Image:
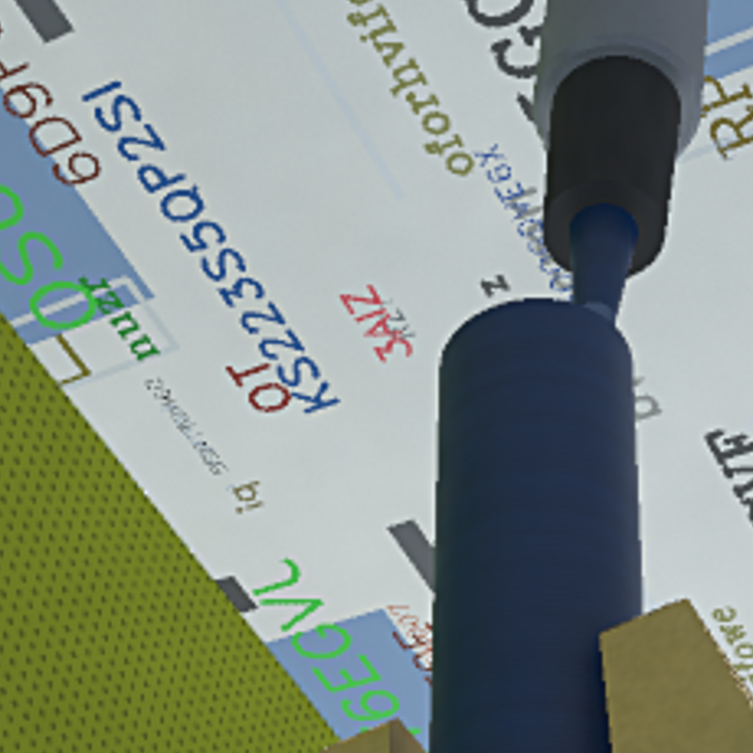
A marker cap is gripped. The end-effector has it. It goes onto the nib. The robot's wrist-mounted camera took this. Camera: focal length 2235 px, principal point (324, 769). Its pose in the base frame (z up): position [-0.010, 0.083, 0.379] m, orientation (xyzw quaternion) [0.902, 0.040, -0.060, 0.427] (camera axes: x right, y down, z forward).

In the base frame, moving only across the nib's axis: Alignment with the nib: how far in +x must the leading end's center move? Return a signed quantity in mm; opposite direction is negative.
4

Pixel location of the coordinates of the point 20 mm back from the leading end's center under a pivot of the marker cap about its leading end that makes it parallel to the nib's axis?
(510, 565)

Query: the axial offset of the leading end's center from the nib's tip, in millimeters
10

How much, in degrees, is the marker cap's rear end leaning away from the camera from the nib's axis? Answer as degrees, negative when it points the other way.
3.7

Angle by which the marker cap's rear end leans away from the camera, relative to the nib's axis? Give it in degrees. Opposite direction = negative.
3.7

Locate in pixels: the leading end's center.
(535, 367)

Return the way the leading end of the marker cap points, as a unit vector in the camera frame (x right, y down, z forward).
[0.05, -0.81, 0.58]

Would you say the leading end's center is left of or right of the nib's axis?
left

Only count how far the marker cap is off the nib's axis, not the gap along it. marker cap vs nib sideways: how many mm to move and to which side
4 mm, right

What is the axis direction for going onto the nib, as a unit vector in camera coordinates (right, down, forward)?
[0.14, -0.76, 0.63]

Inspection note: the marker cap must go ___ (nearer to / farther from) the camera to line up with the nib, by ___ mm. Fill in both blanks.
Farther from, 3 mm

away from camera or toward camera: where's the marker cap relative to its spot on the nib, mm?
toward camera, 3 mm

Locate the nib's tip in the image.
(594, 319)

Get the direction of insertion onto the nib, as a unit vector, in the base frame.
[0.00, 0.00, -1.00]

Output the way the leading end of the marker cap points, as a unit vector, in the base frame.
[-0.09, 0.06, -0.99]

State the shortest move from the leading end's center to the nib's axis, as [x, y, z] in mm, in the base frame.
[3.9, -2.9, 0.0]

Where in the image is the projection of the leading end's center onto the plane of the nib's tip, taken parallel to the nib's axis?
(546, 283)

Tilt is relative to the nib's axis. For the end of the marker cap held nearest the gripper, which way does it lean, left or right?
right

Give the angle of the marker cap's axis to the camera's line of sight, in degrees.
44.1

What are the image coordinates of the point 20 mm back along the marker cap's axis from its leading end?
(537, 580)
